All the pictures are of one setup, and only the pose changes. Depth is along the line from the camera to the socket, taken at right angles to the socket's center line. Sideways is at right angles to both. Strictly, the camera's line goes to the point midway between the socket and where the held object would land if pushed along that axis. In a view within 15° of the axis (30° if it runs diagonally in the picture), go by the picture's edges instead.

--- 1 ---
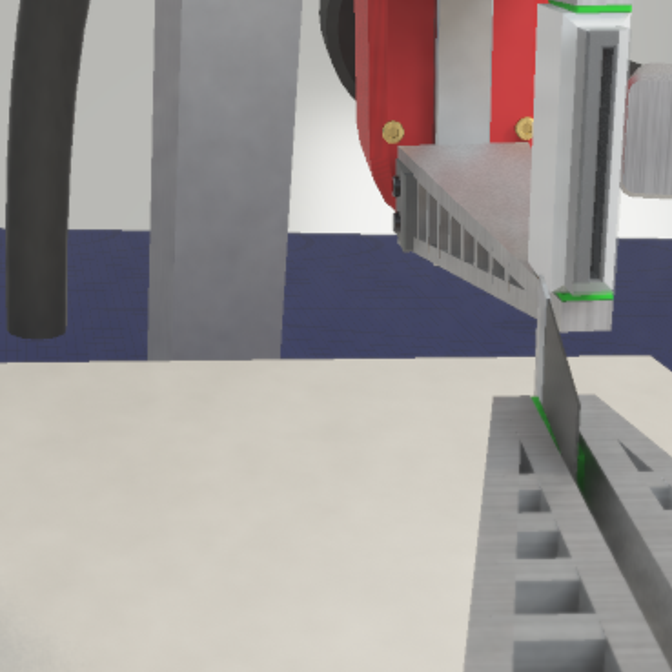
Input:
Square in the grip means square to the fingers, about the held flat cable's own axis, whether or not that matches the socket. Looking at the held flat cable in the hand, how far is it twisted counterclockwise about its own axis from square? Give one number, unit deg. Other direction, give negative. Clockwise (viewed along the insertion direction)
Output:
0.0
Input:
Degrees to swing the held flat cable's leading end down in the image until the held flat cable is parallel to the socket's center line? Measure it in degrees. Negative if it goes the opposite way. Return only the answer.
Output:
0.7
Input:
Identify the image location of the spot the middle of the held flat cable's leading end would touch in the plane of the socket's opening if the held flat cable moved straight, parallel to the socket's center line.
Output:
(530, 367)

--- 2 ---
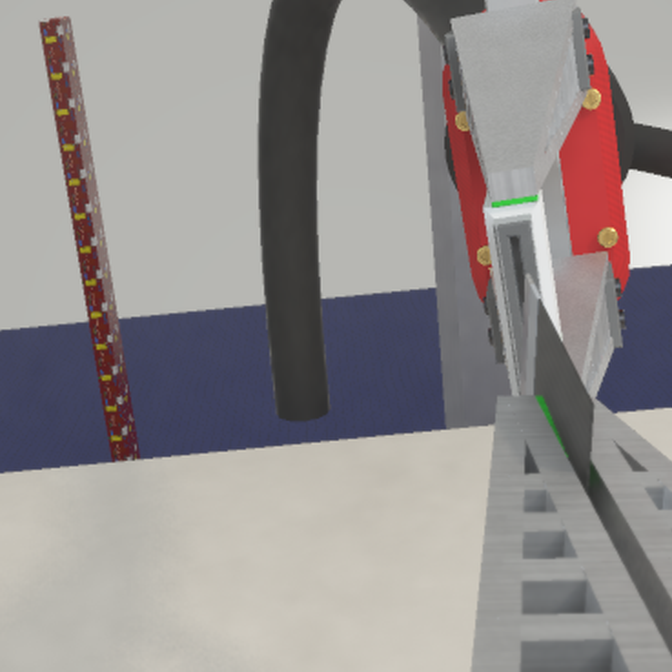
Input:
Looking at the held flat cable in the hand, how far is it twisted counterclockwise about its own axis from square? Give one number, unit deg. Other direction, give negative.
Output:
0.0
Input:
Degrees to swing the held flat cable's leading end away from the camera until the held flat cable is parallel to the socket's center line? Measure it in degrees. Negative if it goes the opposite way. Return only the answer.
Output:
2.4
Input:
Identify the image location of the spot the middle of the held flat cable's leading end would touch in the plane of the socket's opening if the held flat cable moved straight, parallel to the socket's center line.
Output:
(526, 318)

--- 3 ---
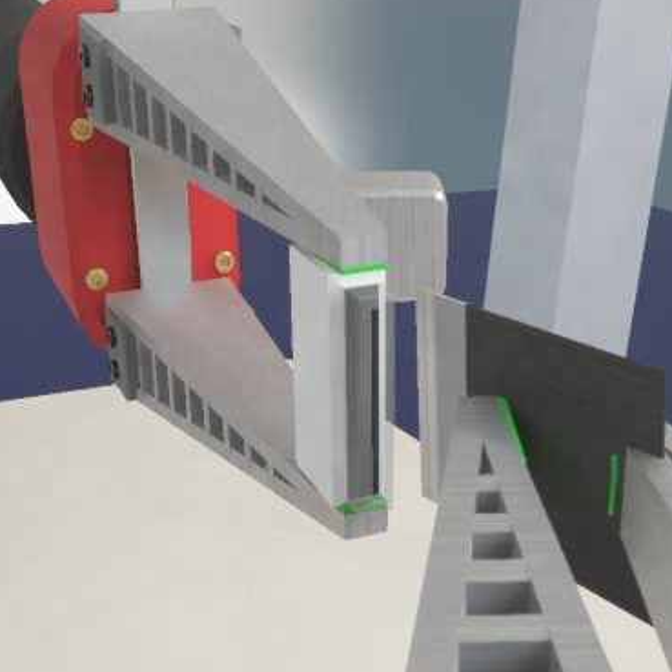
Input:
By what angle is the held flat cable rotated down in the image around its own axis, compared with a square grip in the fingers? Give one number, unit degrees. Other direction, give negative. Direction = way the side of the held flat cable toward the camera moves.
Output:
2.0
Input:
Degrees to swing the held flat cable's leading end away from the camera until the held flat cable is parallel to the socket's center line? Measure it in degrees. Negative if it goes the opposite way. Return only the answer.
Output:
3.6
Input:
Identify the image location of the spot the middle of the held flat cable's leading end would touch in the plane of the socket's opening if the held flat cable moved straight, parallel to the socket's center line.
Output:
(379, 359)

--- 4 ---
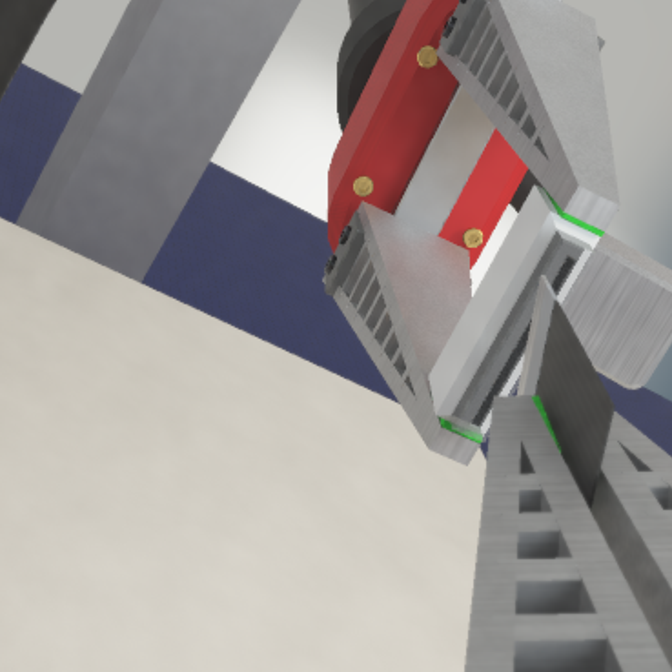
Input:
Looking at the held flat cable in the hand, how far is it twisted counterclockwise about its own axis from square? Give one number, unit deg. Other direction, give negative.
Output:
-8.6
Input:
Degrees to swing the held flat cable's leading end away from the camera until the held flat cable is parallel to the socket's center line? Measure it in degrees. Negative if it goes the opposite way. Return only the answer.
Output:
-1.5
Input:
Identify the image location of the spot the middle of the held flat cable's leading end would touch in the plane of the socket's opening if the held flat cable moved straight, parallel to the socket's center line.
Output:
(501, 320)
